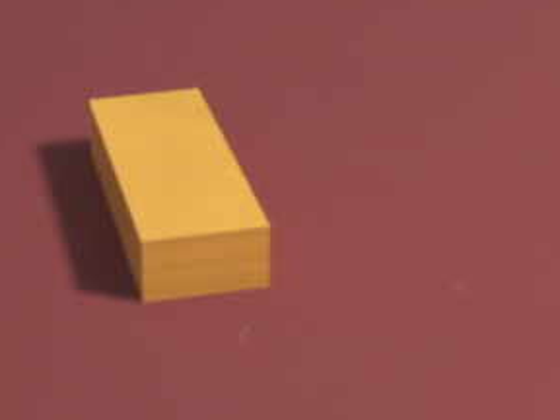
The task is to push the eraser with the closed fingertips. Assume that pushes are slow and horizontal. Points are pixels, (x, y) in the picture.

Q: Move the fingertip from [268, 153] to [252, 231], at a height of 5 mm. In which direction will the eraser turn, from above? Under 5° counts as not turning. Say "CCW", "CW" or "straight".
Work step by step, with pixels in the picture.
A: In the picture, it goes mostly down.
The center of mass is at [172, 186]. Projected to the push's height, it's at [172, 191].
The push's line passes right of the center of mass.
Pushing down, right of the center of mass, turns it clockwise.
Answer: CW
